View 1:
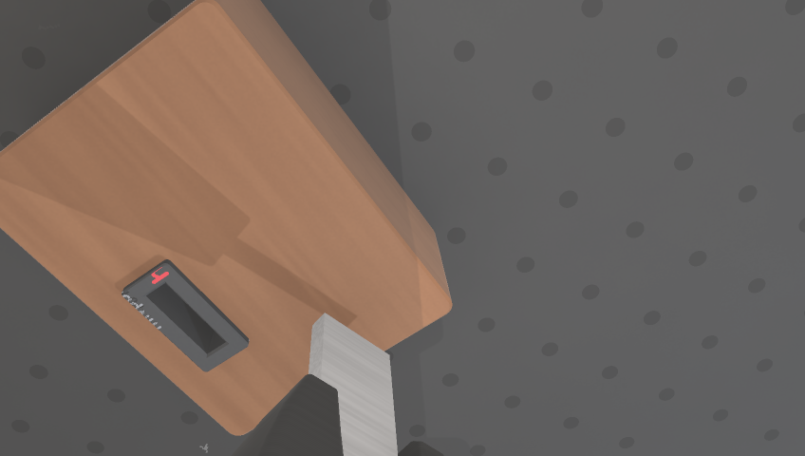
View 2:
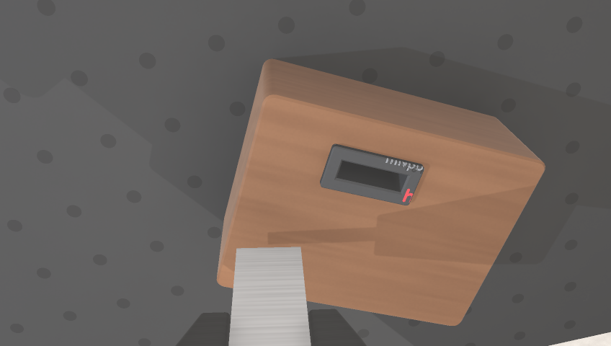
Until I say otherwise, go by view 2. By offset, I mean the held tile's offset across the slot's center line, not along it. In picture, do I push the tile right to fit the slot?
Yes
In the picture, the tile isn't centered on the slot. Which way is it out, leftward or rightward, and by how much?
Leftward, 37.9 mm
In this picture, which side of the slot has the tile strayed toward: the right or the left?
It has strayed toward the left.
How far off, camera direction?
18.1 mm too far from the camera.
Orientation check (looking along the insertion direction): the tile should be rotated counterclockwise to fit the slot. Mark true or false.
False
